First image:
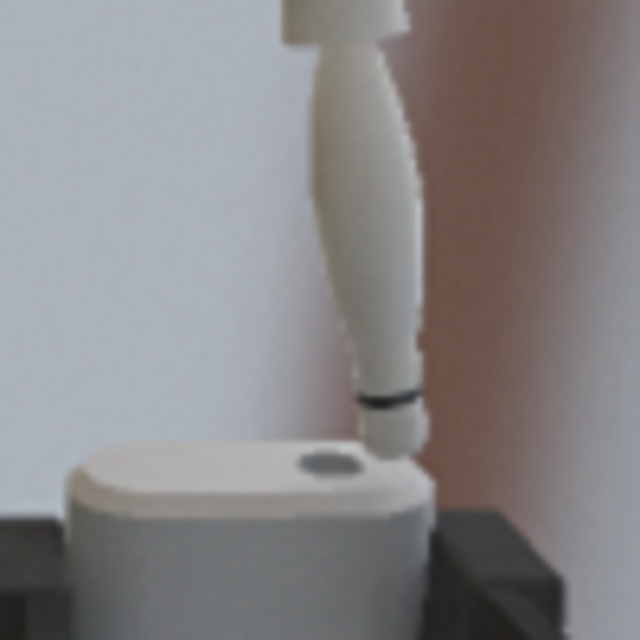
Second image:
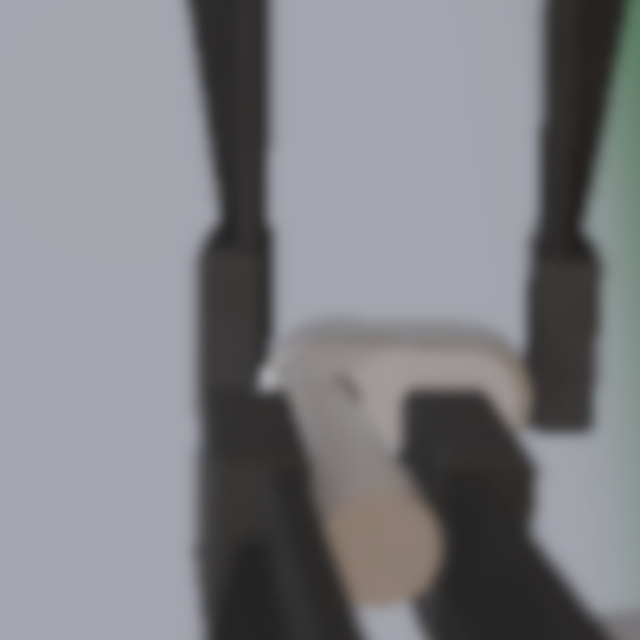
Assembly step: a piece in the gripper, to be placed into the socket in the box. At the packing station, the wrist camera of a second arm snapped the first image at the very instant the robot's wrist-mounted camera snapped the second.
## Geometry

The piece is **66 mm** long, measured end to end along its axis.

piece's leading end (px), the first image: (394, 450)
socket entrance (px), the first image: (329, 464)
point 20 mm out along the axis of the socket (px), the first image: (343, 210)
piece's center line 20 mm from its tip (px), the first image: (365, 193)
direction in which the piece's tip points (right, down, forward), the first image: [0.16, 0.96, 0.22]
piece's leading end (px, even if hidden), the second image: (291, 379)
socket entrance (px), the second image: (335, 398)
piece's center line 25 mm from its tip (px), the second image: (317, 429)
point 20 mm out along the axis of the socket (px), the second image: (326, 430)
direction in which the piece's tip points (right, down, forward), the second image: [-0.01, -0.05, 1.00]
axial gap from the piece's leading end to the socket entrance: 0.2 cm
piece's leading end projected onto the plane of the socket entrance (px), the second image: (292, 376)
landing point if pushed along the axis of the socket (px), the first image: (393, 474)
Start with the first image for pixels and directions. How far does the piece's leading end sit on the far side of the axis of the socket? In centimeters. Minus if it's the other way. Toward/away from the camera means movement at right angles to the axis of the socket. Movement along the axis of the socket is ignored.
-0.1
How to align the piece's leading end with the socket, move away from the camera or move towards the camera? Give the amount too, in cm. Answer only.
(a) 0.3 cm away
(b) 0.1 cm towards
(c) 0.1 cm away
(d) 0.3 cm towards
c
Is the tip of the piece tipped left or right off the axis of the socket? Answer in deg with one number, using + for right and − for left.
10
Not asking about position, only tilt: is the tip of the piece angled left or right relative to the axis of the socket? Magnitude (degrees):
10° right
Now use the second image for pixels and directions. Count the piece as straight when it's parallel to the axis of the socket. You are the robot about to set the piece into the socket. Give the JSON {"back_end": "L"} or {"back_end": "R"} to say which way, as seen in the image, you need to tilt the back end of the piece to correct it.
{"back_end": "L"}
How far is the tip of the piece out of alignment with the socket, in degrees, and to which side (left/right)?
9 degrees, left
